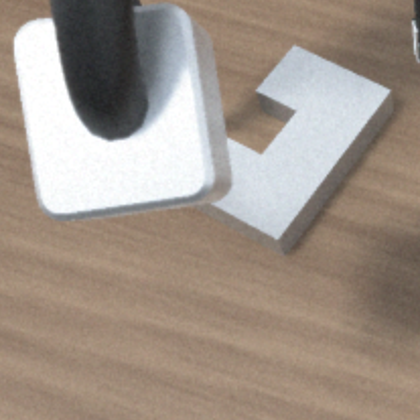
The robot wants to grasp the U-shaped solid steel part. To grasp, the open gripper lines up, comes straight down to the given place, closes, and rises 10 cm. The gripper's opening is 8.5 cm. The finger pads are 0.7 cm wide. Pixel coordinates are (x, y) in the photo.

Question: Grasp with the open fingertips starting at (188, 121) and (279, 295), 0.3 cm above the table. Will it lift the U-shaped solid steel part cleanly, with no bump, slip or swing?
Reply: No
